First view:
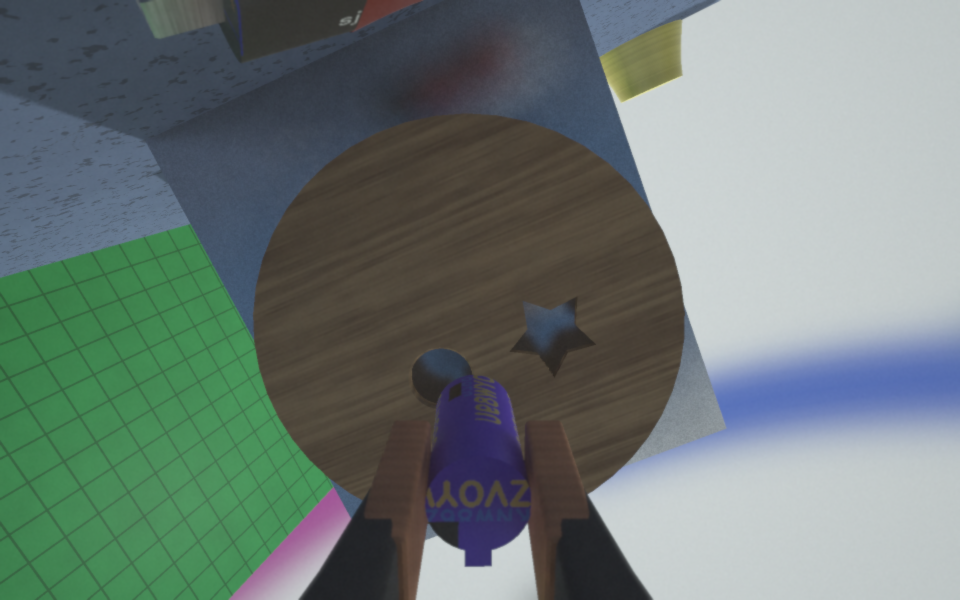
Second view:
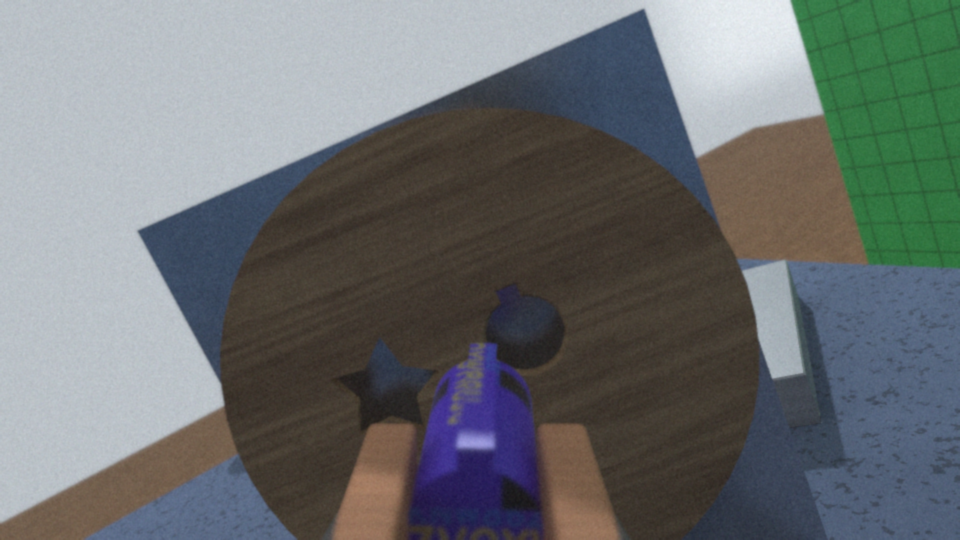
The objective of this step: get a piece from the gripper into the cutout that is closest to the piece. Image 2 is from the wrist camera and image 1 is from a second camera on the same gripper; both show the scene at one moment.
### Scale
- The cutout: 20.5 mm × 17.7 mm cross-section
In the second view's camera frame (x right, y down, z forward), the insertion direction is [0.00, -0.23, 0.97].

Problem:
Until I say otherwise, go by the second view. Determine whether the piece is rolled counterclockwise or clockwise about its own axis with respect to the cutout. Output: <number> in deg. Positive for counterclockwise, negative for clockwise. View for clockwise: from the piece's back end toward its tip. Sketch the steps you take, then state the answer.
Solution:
Across its tip, its midline runs from (434, 402) to (530, 405)
Matched to the cutout, that would run from (438, 420) to (527, 387)
So it's rolled about 24° clockwise
=> -24
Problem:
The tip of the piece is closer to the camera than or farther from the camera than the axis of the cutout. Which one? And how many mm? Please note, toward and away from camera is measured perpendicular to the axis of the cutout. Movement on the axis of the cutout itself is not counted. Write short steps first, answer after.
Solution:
The second view: tip at (482, 403), cutout at (525, 335)
The first view: tip at (474, 410), cutout at (441, 378)
Let g be the gap along the axis, d the offset away from the second view's camera, and s the offset to the right in the second view
s ≈ -9.9 mm
In the second view it looks 10.5 mm out along the axis: 0.33 g + 0.94 d + 0.1 s = 10.5
In the first view it looks 5.8 mm out along the axis: 0.38 g - 0.89 d + 0.27 s = 5.8
Solving: g = 27.9 mm, d = 2.4 mm
=> farther, 2.4 mm
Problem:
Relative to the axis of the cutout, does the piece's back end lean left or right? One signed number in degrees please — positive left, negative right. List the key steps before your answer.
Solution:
Tip at (482, 403)
30 mm back along its center line: (476, 499)
If it were straight, that would be at (483, 496)
The difference has a component of 7.2 px left
At about 7.28 px/mm, that's 7.2 / 7.28 = 1.0 mm
Its back end leans asin(1.0 / 30) = 2° that way, so its tip points right
=> 2
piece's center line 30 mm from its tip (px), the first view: (477, 481)
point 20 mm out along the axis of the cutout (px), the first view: (435, 408)
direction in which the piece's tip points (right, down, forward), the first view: [-0.03, -0.21, 0.98]
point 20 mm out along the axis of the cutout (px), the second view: (532, 369)
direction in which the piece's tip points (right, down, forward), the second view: [0.03, -0.24, 0.97]
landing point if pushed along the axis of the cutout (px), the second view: (482, 350)
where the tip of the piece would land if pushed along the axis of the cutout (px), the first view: (475, 367)
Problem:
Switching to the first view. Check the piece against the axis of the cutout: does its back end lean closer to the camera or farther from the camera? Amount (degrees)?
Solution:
closer, 1 degree
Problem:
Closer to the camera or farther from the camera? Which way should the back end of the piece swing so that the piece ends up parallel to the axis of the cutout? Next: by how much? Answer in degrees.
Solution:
farther, 1 degree
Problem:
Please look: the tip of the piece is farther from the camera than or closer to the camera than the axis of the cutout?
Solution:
closer
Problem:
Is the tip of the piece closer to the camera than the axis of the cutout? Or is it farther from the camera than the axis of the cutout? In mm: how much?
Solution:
closer, 4.4 mm
